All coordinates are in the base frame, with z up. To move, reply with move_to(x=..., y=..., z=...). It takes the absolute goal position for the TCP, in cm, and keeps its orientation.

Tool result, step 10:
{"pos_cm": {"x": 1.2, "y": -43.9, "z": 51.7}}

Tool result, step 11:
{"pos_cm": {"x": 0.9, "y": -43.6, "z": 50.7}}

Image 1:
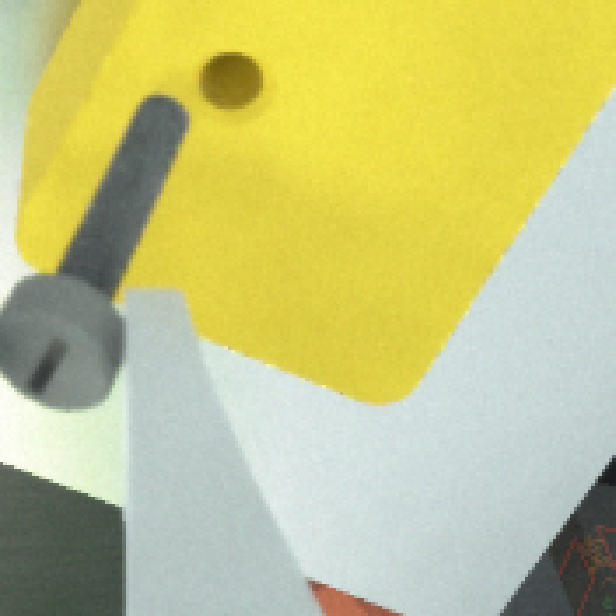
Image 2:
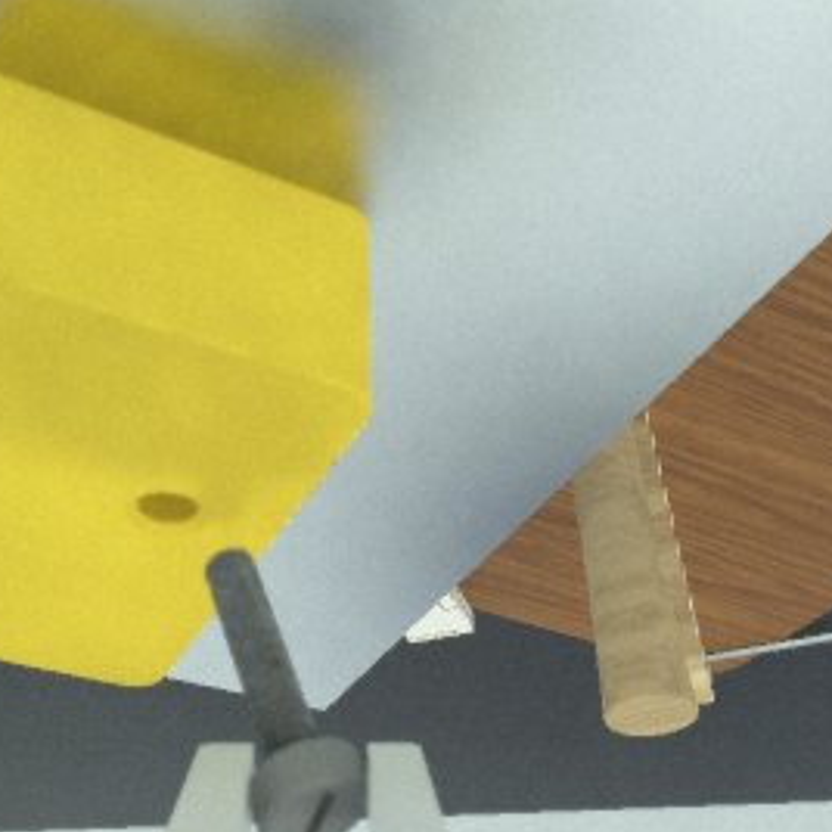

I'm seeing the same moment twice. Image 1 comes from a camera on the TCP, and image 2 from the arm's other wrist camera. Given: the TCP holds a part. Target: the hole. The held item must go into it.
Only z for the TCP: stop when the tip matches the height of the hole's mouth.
move_to(x=0.9, y=-43.6, z=50.0)
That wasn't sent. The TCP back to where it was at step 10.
move_to(x=1.2, y=-43.9, z=51.7)
